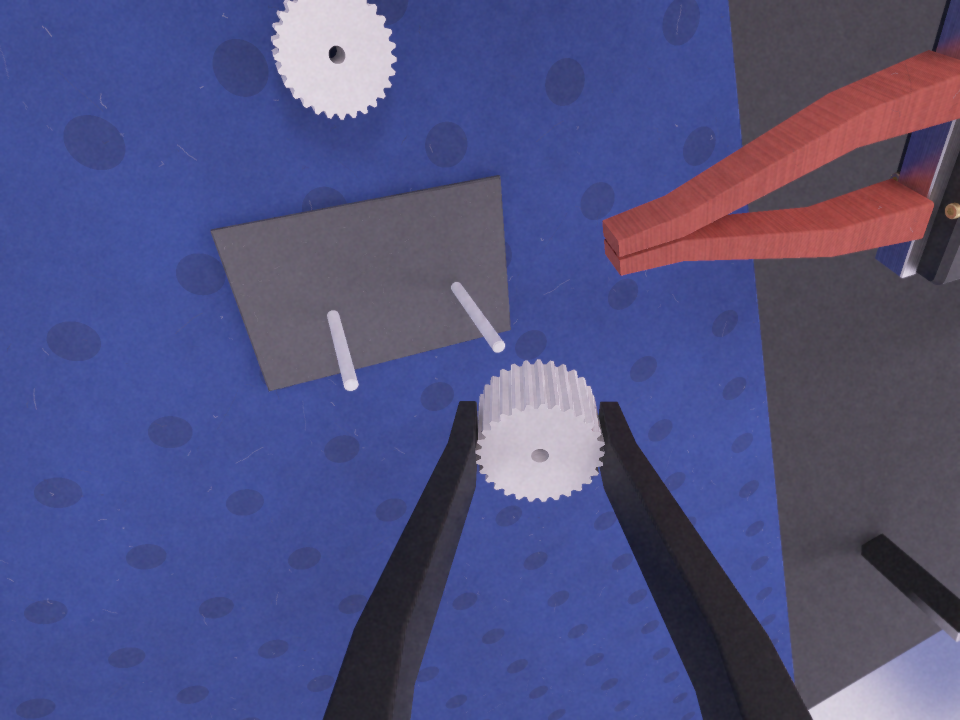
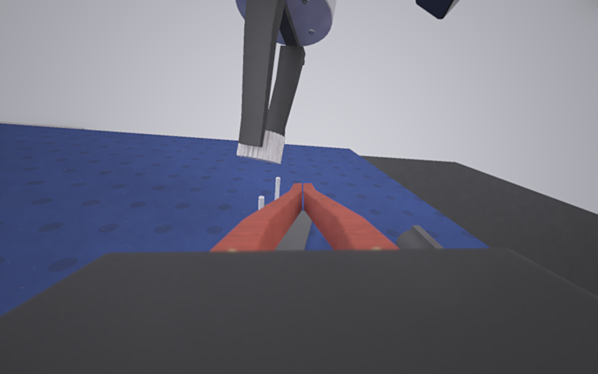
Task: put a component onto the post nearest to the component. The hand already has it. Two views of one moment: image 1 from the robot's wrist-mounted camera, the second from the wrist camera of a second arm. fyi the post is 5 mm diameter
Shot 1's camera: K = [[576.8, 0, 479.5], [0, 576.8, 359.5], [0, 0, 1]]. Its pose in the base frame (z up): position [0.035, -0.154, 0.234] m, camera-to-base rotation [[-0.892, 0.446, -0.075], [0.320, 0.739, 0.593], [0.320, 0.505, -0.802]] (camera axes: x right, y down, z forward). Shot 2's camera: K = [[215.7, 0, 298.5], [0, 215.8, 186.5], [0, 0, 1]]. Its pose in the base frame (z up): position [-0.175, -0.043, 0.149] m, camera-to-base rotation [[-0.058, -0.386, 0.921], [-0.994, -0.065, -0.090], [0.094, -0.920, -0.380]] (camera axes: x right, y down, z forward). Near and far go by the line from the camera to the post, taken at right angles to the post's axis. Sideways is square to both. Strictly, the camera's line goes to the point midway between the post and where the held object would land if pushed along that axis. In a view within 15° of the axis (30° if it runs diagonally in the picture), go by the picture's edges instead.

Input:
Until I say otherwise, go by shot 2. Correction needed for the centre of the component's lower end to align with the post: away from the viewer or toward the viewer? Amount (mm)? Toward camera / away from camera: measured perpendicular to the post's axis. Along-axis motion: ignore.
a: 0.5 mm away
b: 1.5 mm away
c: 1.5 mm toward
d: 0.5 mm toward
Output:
c
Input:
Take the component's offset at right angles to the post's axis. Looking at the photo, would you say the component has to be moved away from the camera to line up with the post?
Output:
No
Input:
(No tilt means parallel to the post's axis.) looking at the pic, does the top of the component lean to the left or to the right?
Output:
right
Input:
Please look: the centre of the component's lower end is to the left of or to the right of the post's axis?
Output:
Left
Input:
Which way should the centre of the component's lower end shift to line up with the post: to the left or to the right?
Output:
Right
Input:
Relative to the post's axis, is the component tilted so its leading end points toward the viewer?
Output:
Yes
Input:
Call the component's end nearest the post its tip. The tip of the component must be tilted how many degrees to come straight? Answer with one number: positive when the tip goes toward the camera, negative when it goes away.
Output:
-19°
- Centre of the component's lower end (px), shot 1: [536, 408]
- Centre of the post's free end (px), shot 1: [499, 347]
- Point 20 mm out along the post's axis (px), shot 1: [519, 375]
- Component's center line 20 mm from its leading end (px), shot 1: [539, 449]
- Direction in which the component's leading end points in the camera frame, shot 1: [0.03, -0.54, 0.84]
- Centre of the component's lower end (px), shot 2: [258, 159]
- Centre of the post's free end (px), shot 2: [261, 196]
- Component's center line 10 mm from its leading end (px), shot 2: [260, 148]
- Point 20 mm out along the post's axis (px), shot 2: [262, 176]
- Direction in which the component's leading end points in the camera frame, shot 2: [-0.18, 0.98, 0.04]
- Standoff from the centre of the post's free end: 35.3 mm
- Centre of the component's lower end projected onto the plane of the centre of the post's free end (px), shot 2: [258, 196]
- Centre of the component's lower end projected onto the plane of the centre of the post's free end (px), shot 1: [499, 355]
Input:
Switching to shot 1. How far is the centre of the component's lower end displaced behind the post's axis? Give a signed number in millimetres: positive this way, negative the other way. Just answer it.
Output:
+3.0
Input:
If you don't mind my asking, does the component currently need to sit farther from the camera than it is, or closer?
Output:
closer
